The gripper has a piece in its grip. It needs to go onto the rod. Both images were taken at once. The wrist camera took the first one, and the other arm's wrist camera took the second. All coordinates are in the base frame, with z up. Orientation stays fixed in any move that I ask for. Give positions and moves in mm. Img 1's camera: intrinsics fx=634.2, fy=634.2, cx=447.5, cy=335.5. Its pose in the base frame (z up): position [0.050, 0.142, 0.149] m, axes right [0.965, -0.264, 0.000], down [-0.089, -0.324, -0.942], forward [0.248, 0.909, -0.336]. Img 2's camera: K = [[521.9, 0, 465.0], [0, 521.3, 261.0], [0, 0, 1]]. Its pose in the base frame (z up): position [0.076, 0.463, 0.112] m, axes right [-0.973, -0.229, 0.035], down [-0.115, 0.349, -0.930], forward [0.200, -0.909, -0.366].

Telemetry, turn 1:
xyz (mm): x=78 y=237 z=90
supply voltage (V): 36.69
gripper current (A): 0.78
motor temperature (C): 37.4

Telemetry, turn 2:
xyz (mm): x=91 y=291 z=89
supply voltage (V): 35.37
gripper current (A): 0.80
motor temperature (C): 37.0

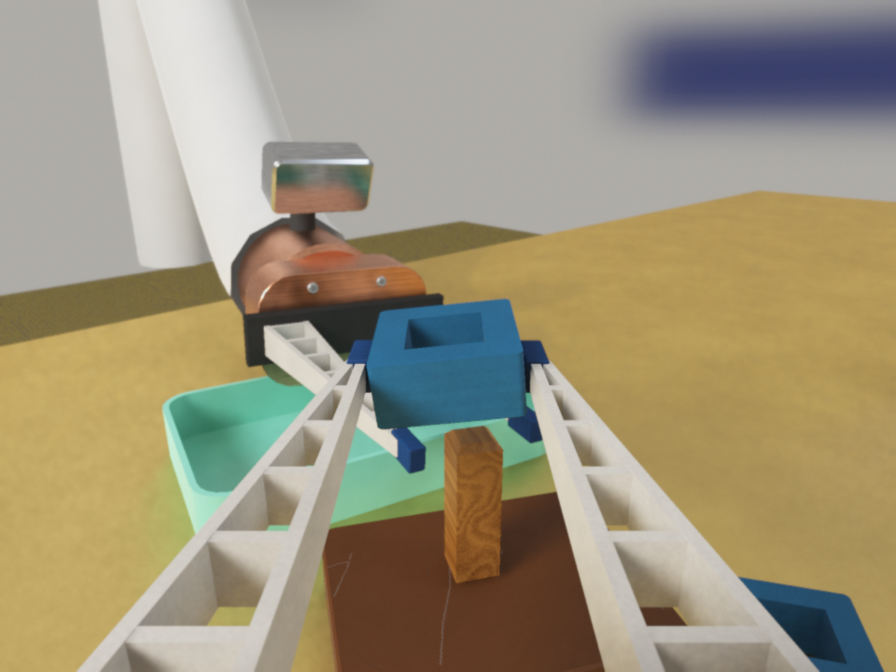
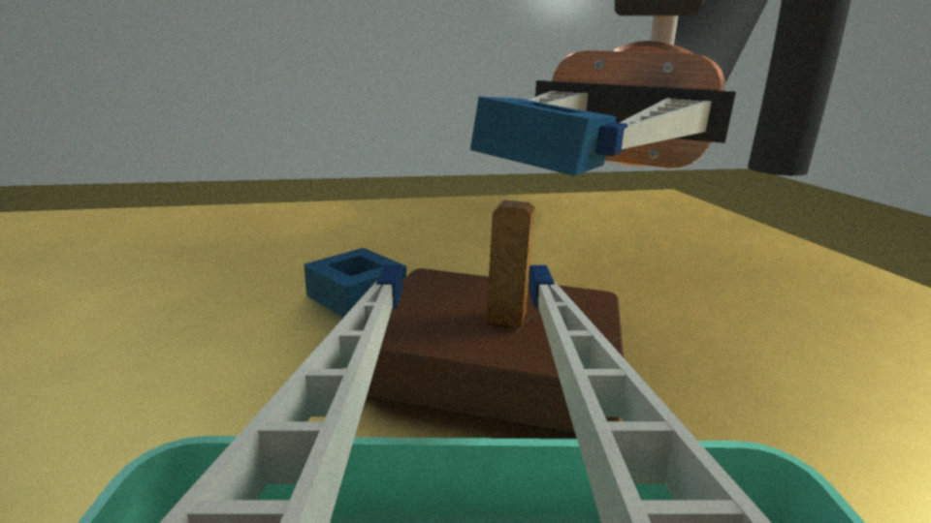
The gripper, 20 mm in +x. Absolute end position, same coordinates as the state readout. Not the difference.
x=111 y=291 z=89
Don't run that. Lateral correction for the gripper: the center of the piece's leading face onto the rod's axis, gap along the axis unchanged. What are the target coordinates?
x=98 y=293 z=89
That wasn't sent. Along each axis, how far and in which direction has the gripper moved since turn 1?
x=13 y=54 z=-1
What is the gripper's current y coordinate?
291
